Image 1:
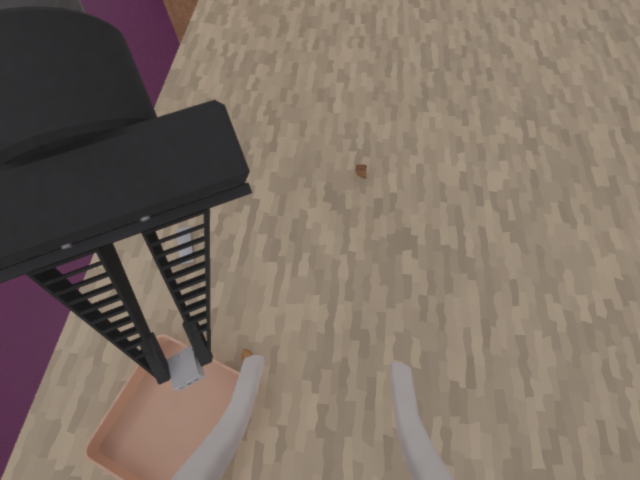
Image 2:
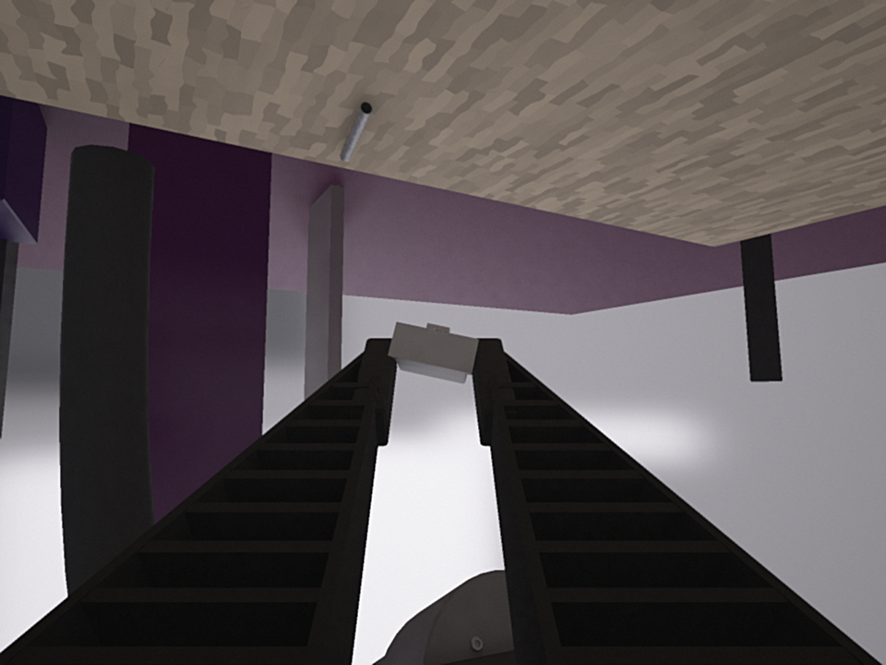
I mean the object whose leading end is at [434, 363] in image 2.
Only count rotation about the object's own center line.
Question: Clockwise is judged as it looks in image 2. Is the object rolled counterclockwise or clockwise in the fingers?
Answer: clockwise

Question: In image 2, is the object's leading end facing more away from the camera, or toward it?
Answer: away
